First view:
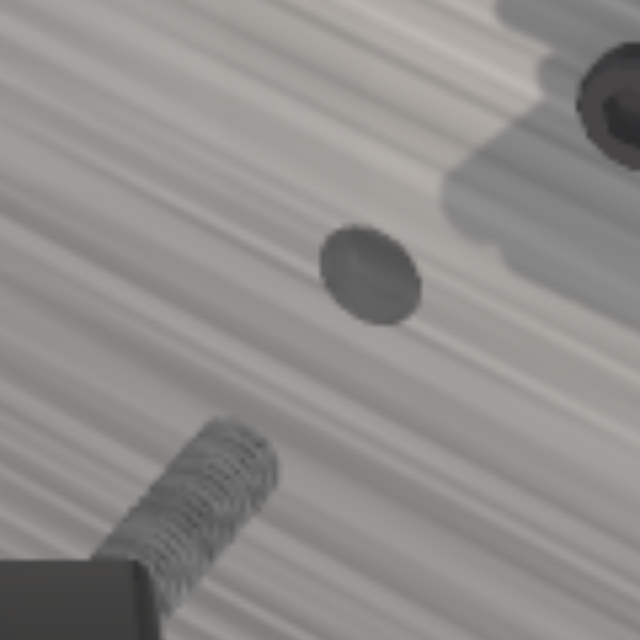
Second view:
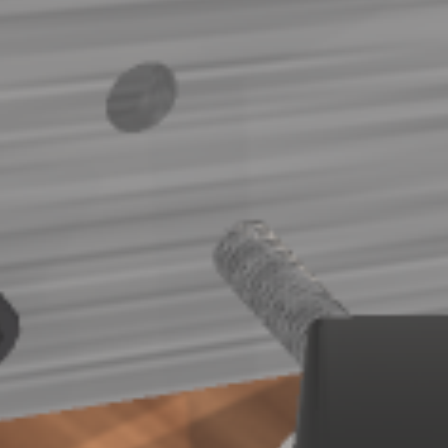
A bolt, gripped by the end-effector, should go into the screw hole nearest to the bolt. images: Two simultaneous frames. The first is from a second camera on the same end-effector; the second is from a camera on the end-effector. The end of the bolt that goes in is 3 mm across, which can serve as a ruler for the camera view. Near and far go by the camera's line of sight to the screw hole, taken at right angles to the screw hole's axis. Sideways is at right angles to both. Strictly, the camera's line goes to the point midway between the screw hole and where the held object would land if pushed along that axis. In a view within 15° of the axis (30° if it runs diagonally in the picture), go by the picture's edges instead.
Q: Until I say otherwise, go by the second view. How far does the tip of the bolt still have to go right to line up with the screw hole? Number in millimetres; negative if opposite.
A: 1.2

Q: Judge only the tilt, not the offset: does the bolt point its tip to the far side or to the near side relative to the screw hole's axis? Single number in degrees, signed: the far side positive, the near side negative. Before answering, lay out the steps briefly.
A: If it were straight, the bolt would be seen about 44° from end-on
It's seen about 43° from end-on
Its back end leans 44 - 43 = 1° to the near side, so its tip points to the far side
Answer: 1
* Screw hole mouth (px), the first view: [369, 275]
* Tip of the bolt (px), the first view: [238, 457]
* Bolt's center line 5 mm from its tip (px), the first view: [164, 546]
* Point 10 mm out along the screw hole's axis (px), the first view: [231, 431]
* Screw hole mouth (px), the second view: [141, 97]
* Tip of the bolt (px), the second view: [241, 248]
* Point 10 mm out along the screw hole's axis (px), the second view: [245, 209]
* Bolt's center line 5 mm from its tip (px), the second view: [297, 309]
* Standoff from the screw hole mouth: 11.8 mm
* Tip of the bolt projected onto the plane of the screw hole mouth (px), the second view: [120, 114]
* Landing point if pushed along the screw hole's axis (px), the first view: [402, 271]
